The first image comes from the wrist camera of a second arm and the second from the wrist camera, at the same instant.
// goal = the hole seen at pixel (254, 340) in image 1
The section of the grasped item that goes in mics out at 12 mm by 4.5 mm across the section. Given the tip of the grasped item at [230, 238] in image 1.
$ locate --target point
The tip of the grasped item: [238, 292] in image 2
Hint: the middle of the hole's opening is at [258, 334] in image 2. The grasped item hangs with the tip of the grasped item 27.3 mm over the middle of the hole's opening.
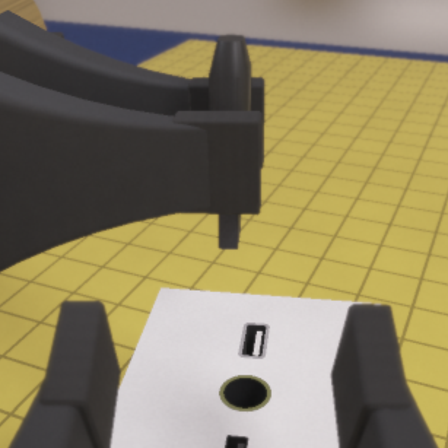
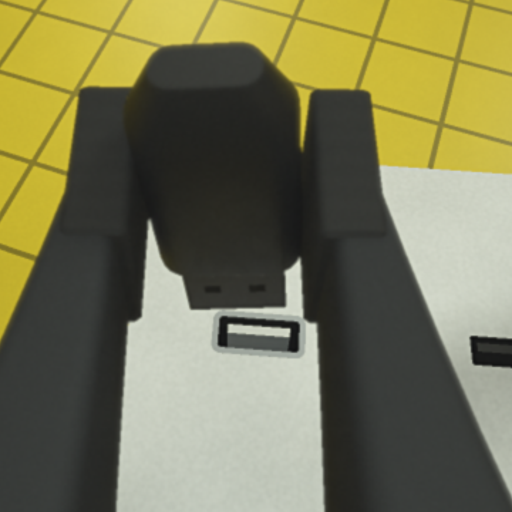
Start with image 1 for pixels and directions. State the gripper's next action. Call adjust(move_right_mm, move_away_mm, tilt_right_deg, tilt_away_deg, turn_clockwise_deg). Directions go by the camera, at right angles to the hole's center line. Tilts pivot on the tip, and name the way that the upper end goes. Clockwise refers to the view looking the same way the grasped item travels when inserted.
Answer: adjust(6.0, -4.1, -1, -5, 4)
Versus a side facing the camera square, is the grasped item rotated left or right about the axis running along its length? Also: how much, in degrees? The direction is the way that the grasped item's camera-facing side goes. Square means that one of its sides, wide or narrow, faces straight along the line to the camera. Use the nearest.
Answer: Left, 4°
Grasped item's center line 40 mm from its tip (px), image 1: [231, 57]
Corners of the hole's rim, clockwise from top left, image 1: [247, 324], [266, 325], [261, 356], [241, 355]
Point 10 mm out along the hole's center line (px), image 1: [254, 308]
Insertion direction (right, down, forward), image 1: [0.01, 0.81, 0.58]
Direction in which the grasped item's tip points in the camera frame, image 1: [0.00, 0.86, 0.51]
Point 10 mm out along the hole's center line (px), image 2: [261, 306]
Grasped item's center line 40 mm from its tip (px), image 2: [208, 91]
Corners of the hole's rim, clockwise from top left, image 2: [219, 315], [299, 321], [299, 353], [216, 346]
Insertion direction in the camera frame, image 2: [-0.01, 0.63, 0.78]
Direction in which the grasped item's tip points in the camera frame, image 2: [0.07, 0.63, 0.77]
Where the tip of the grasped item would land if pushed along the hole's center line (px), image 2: [234, 373]
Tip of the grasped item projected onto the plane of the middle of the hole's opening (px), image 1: [231, 330]
